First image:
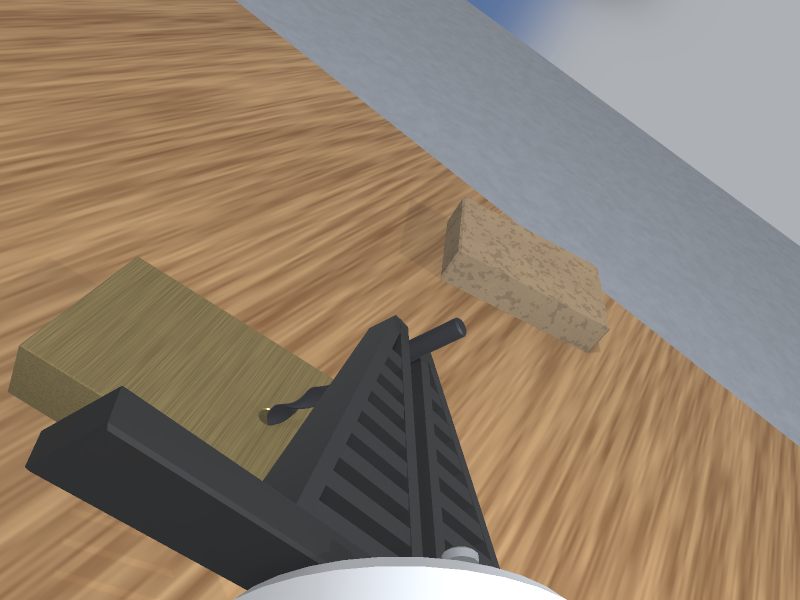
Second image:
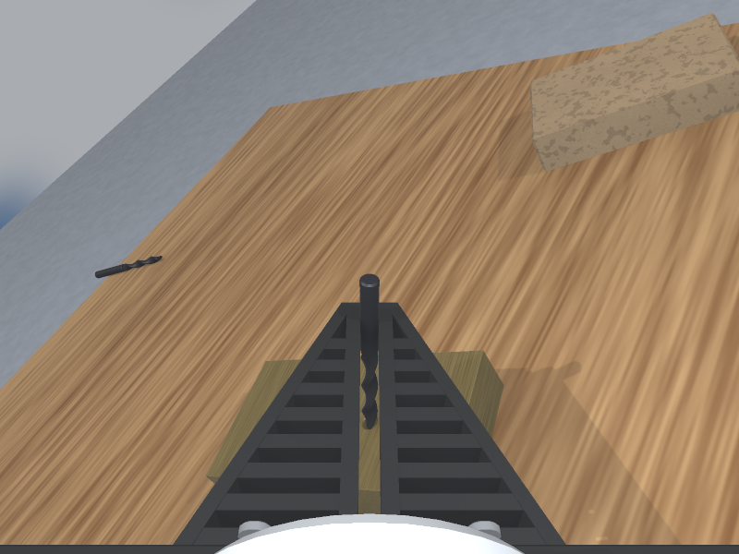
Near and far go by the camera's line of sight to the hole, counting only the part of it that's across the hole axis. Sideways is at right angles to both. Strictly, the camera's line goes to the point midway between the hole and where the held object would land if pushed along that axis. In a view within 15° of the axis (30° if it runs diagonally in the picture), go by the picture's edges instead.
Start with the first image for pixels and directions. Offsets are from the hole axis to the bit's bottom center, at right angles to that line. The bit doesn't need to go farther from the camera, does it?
Yes, it does.
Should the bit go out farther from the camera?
Yes
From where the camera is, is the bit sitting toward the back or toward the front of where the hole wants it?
front
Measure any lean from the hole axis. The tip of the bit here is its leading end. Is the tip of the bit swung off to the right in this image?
No.
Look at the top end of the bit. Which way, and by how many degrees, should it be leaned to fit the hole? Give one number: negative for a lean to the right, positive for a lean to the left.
+27°
